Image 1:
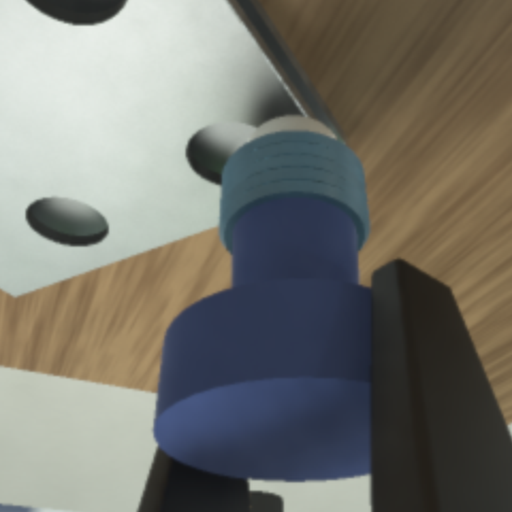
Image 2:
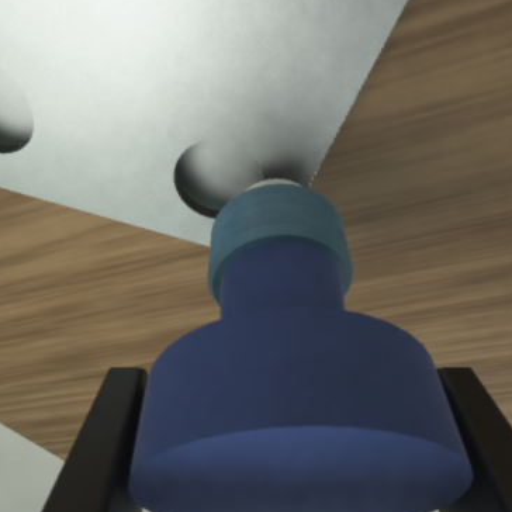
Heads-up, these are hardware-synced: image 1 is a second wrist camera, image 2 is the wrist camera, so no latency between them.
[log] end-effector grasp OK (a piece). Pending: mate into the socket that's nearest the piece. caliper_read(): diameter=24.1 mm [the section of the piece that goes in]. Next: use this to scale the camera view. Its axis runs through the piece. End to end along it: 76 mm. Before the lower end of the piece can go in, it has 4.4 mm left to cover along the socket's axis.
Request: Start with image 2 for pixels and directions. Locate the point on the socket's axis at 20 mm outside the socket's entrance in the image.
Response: [212, 227]

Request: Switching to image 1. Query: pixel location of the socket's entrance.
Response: [232, 156]

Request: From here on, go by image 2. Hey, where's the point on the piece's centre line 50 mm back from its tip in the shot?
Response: [285, 363]

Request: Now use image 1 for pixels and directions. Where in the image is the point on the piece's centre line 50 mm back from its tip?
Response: [296, 319]

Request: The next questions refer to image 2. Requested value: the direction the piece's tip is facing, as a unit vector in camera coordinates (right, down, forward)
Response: [0.00, -0.75, 0.66]

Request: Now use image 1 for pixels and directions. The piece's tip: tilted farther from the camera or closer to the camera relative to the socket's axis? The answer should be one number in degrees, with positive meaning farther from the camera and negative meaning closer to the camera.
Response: +1

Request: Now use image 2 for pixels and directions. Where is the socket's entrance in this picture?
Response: [218, 182]

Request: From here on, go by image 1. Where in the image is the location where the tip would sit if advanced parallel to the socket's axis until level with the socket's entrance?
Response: [292, 138]

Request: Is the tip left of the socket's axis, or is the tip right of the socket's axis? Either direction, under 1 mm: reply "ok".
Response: Right

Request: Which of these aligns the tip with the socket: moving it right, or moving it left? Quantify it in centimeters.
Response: Left, 1.55 cm

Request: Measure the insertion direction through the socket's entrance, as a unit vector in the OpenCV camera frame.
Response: [0.02, -0.83, 0.56]

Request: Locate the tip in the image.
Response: [292, 150]

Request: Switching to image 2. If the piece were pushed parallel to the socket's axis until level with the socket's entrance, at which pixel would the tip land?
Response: [274, 205]

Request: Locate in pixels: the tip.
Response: [274, 214]

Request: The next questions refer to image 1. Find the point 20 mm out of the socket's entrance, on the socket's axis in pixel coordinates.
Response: [228, 214]

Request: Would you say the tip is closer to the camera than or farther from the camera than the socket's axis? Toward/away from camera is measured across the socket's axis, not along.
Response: Closer

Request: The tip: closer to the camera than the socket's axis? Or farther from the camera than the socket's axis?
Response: Closer

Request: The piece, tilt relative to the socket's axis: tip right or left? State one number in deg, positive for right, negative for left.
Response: -1
